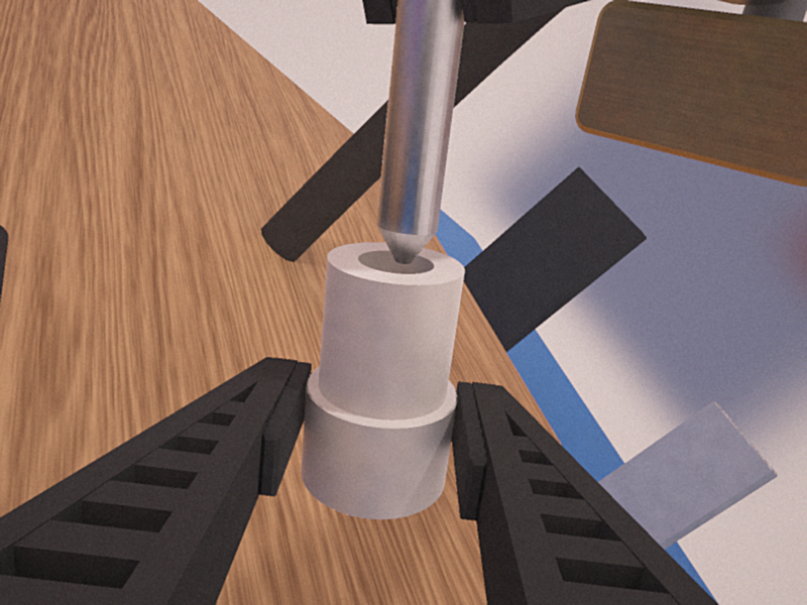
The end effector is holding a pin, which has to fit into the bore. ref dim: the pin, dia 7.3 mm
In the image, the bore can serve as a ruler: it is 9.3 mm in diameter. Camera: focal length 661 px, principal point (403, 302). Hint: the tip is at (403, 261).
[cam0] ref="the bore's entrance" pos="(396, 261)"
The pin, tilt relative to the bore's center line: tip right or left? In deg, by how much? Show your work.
Tip at (403, 261)
20 mm back along its center line: (422, 89)
If it were straight, that would be at (422, 89)
The difference has a component of 0.1 px left
At about 9.04 px/mm, that's 0.1 / 9.04 = 0.0 mm
Its rear end leans asin(0.0 / 20) = 0° that way
Answer: 0°
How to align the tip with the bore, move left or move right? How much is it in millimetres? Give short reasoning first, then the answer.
Tip at (403, 261), bore at (396, 261)
Gap along the axis ≈ 0.2 mm
Pushed straight in, it lands at (403, 263)
Its miss has a component of 6.9 px right
Scale that way ≈ 8.24 px/mm
Offset = 6.9 / 8.24 = 0.8 mm
Answer: 0.8 mm left
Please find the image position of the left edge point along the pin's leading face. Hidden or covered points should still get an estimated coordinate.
(395, 260)
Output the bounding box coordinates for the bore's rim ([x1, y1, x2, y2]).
[358, 250, 434, 274]
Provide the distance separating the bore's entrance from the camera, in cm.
8.0 cm
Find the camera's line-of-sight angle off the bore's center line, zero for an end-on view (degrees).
73
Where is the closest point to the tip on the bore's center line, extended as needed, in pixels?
(396, 260)
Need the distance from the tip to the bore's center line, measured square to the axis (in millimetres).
0.9
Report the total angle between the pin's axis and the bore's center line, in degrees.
0
